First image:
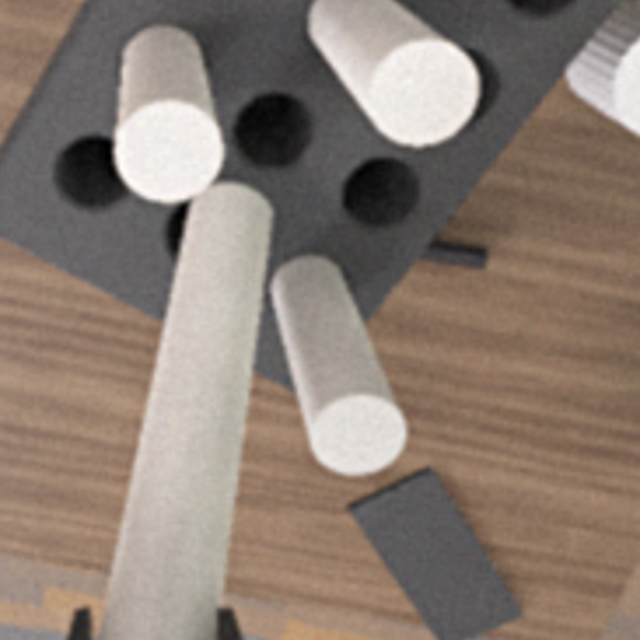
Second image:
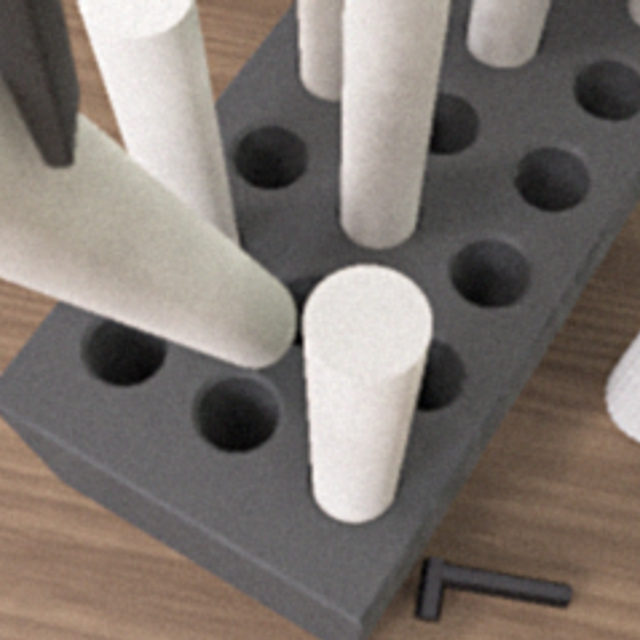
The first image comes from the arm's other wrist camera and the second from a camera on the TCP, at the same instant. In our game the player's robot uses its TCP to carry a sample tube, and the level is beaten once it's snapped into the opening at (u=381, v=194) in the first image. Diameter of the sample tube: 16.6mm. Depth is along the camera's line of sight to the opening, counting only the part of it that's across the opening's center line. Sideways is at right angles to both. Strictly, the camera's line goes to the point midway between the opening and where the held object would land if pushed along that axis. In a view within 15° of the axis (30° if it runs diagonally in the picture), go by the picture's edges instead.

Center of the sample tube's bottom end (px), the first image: (232, 207)
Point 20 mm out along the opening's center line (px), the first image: (407, 235)
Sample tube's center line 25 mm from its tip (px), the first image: (214, 308)
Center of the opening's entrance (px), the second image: (425, 371)
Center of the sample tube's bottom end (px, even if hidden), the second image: (255, 322)
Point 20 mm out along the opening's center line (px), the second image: (440, 309)
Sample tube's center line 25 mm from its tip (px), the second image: (206, 293)
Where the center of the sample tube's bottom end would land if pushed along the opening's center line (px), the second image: (262, 359)
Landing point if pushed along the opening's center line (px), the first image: (227, 184)
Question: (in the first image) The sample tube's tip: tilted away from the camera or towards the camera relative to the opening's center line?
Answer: Towards
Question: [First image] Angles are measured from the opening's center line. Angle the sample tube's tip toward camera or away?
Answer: away
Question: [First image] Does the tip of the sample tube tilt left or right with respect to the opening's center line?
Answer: Right
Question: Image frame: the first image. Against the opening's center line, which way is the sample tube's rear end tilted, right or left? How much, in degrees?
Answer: 21° left
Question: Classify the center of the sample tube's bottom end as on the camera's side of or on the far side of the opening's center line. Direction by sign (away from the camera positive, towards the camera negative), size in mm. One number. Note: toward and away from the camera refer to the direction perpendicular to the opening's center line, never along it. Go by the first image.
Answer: -16.2
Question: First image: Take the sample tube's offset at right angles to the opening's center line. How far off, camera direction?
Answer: 16.2 mm too close to the camera.
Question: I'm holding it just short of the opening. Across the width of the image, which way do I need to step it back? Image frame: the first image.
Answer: To the right.
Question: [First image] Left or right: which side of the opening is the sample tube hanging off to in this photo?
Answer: left
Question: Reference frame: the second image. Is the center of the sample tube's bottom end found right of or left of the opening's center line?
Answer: Left
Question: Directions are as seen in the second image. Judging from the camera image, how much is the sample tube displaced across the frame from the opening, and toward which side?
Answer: 34.2 mm toward the left
